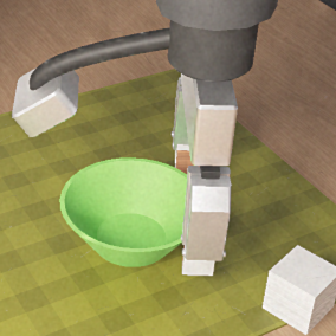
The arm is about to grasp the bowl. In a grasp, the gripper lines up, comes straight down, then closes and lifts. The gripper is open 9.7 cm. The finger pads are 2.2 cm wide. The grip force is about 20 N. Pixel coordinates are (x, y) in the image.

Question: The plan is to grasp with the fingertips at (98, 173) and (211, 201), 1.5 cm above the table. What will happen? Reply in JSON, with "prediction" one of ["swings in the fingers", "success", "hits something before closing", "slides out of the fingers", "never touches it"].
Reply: {"prediction": "slides out of the fingers"}
